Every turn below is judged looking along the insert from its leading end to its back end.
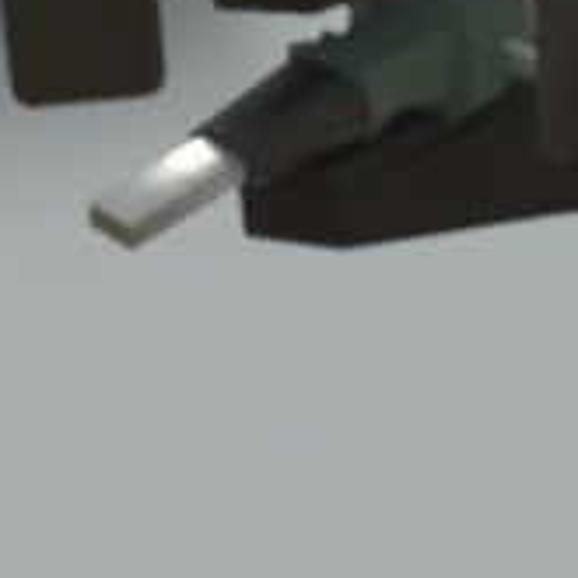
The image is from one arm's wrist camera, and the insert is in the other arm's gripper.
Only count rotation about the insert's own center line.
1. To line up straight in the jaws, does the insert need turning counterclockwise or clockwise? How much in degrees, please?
Counterclockwise, 18°
